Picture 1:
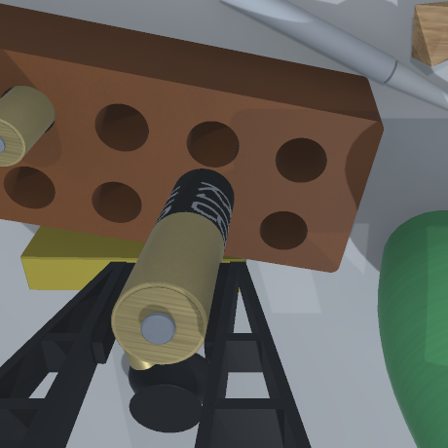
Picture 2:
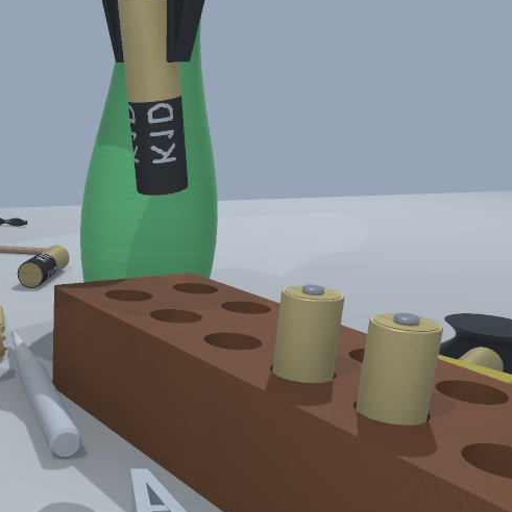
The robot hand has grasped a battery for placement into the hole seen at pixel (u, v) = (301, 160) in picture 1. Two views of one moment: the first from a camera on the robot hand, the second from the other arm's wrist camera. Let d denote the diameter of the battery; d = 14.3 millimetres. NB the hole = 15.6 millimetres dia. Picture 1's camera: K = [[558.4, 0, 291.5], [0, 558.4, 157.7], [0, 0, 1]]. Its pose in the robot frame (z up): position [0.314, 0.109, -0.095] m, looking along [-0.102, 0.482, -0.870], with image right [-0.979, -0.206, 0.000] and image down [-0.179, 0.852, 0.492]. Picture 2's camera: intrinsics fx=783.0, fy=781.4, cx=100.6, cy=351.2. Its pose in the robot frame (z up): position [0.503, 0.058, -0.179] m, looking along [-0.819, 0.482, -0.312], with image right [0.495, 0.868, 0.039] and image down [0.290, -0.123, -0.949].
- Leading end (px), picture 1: (203, 196)
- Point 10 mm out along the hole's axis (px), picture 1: (301, 178)
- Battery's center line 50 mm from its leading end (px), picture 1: (159, 326)
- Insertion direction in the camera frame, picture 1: [0.00, -0.49, 0.87]
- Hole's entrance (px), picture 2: (128, 295)
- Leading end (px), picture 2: (162, 189)
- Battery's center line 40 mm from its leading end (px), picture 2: (149, 36)
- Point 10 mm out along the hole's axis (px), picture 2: (130, 265)
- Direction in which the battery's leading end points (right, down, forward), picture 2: [0.12, 0.90, 0.42]
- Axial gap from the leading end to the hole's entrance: 37 mm
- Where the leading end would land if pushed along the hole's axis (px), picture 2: (154, 316)
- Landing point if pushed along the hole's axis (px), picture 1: (221, 126)
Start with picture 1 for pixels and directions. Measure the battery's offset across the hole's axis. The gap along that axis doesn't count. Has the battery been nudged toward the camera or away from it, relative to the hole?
Toward it
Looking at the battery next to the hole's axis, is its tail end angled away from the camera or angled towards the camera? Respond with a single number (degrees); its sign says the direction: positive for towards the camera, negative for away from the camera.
11
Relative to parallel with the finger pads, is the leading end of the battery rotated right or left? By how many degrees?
Left, 1°
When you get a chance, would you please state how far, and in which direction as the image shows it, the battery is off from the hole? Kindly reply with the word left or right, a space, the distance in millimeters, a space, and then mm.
left 24 mm
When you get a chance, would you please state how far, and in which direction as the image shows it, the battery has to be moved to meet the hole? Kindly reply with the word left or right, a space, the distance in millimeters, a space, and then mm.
right 24 mm
